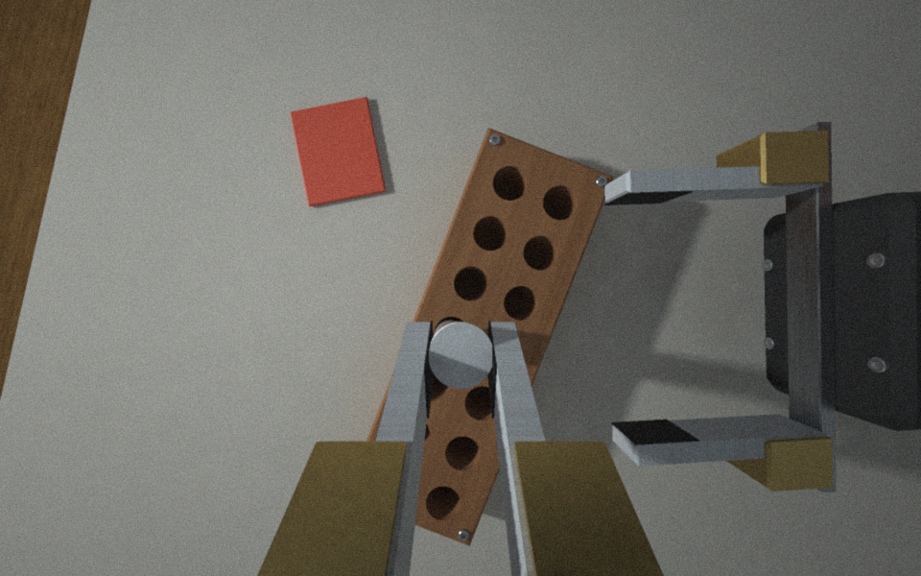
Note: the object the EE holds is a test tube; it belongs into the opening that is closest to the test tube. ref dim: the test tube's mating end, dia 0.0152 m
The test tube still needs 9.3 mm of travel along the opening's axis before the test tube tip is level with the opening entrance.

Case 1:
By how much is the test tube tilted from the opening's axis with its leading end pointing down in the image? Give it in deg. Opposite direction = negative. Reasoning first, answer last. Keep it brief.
Leading end at (450, 336)
50 mm back along its center line: (457, 349)
If it were straight, that would be at (446, 358)
The difference has a component of 9.4 px up in the image
At about 3.09 px/mm, that's 9.4 / 3.09 = 3.0 mm
Its back end leans asin(3.0 / 50) = 3° that way, so its leading end points down in the image
Answer: 3
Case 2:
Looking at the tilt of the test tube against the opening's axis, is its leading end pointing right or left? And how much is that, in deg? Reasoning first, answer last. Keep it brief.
Leading end at (450, 336)
50 mm back along its center line: (457, 349)
If it were straight, that would be at (446, 358)
The difference has a component of 11.5 px right
At about 3.09 px/mm, that's 11.5 / 3.09 = 3.7 mm
Its back end leans asin(3.7 / 50) = 4° that way, so its leading end points left
Answer: left, 4 degrees
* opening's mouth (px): (451, 333)
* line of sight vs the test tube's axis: 5 degrees
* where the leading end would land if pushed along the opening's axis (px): (451, 333)
